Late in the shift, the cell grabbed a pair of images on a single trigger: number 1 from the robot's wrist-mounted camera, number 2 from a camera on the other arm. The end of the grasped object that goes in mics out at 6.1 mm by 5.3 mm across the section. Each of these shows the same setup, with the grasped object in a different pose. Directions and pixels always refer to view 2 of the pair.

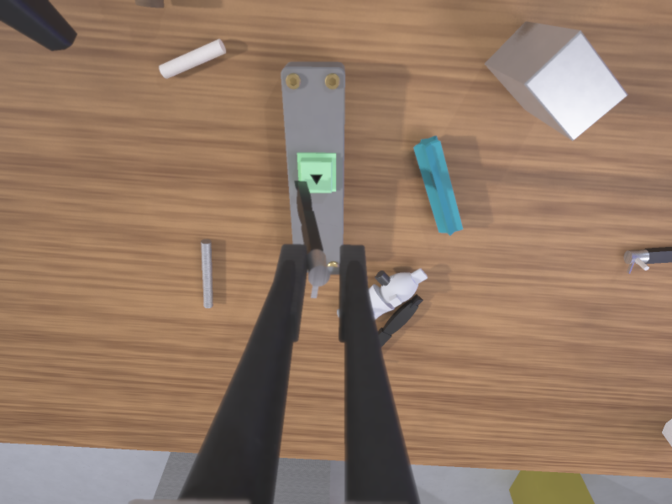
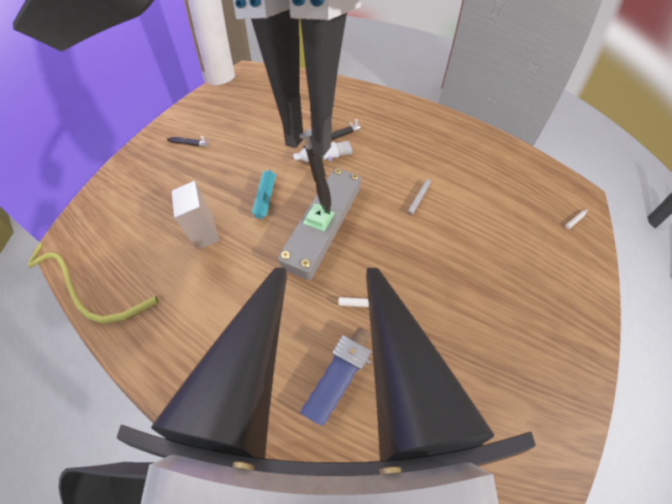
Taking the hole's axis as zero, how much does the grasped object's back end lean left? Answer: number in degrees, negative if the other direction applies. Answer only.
9
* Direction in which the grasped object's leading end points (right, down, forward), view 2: [0.15, 0.55, 0.82]

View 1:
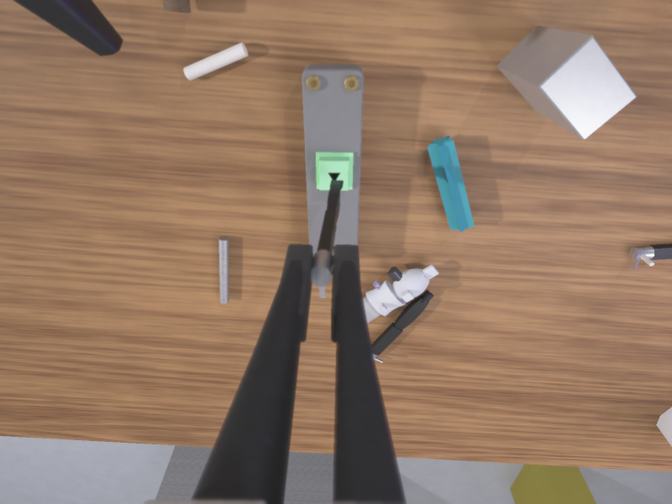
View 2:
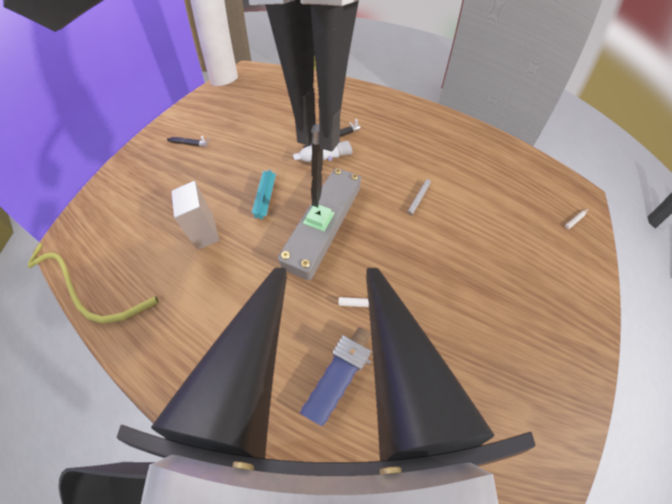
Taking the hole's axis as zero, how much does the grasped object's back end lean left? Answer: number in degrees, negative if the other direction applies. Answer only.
-3
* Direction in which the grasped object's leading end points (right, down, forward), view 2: [-0.07, 0.48, 0.88]

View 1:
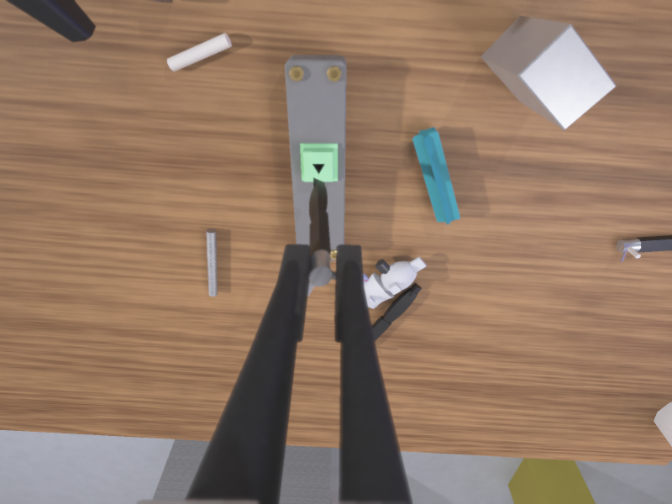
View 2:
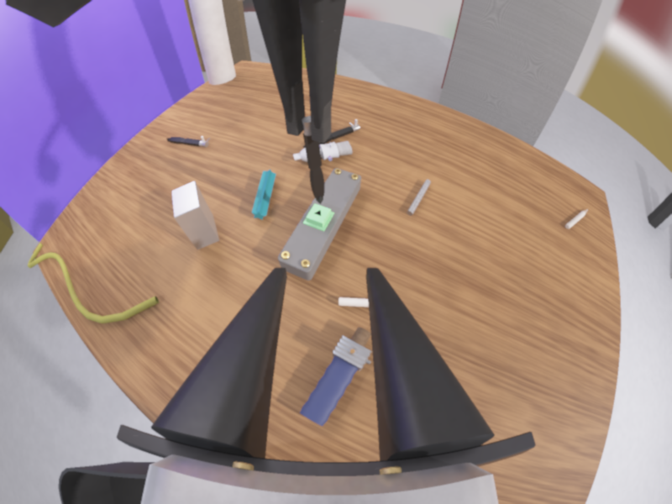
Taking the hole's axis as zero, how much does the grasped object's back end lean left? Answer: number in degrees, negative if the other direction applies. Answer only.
3
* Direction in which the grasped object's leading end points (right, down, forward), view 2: [0.05, 0.52, 0.85]

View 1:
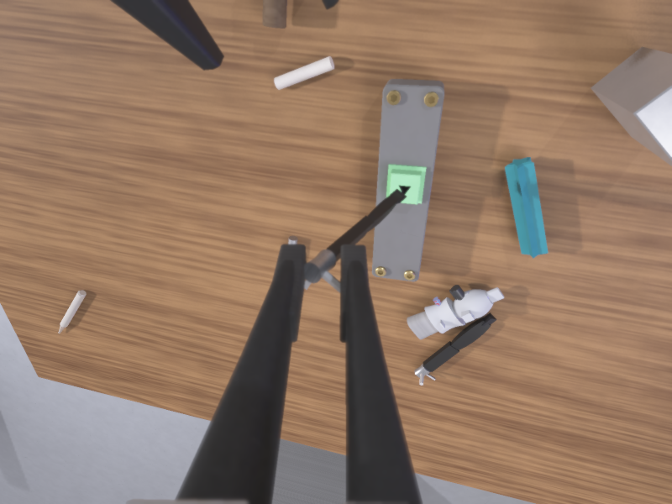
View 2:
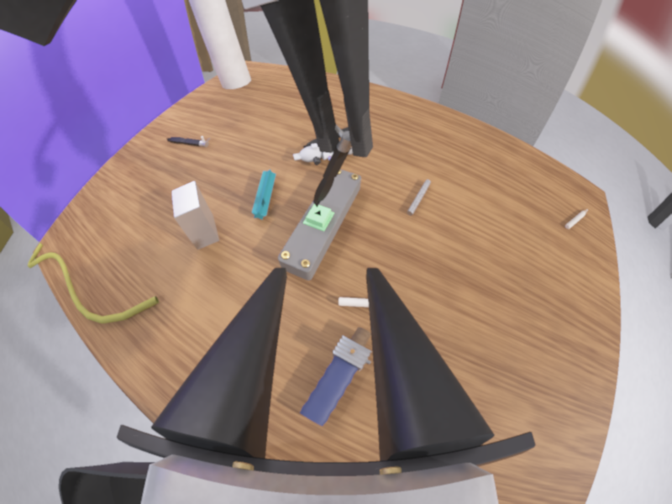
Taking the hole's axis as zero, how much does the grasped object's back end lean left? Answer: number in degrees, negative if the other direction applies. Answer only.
-15
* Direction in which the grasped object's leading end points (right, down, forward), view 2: [-0.29, 0.35, 0.89]
